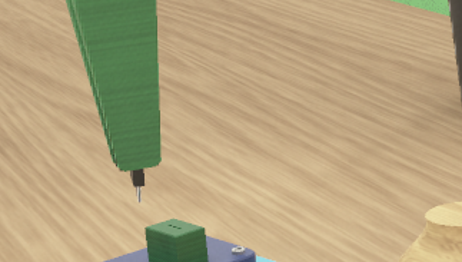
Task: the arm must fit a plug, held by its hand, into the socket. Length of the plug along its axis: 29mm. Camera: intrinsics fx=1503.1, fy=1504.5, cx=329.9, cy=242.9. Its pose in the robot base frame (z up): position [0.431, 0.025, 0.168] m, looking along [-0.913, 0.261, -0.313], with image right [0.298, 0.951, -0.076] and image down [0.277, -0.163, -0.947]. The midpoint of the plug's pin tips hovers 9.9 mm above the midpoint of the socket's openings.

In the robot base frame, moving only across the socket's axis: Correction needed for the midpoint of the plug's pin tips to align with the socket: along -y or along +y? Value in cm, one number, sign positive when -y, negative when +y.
-0.97
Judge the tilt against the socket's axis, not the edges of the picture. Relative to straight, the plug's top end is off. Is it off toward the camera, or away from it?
toward
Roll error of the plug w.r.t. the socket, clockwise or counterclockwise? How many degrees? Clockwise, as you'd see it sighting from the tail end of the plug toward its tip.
Can't tell exactly from this view: probably between 43° clockwise and 7° clockwise. A closer look or another angle would help.
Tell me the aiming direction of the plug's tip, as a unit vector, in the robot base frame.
[-0.16, -0.02, -0.99]
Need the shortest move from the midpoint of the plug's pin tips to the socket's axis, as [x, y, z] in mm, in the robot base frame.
[4.5, 9.7, 0.0]
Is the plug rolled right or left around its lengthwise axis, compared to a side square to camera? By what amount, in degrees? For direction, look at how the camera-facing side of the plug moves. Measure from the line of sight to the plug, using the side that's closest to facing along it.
Unclear from this view: somewhere between 12° left and 23° right. I'd look again from closer, or from another side.
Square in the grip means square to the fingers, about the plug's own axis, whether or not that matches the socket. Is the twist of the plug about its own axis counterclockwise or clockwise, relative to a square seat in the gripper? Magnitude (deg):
Unclear from this view: somewhere between 17° clockwise and 18° counterclockwise. I'd look again from closer, or from another side.
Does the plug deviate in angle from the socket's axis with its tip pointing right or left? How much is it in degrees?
Left, 3°
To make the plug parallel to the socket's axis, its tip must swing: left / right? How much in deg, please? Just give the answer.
Right, 3°
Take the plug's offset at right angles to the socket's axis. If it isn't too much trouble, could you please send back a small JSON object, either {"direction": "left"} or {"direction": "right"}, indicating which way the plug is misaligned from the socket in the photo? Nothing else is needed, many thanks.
{"direction": "left"}
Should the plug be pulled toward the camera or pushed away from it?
pulled
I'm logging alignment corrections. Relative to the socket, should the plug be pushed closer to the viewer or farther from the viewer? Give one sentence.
It should be pushed closer to the viewer.
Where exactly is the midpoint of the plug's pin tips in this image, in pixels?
[138, 198]
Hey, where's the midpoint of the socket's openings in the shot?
[174, 226]
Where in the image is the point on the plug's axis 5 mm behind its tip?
[137, 184]
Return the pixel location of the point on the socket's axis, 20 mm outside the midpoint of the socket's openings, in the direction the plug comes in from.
[167, 167]
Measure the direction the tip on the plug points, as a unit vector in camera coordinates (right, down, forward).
[0.01, 0.89, 0.45]
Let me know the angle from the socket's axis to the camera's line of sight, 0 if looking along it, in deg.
73°
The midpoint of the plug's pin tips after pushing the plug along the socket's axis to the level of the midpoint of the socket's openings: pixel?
[142, 228]
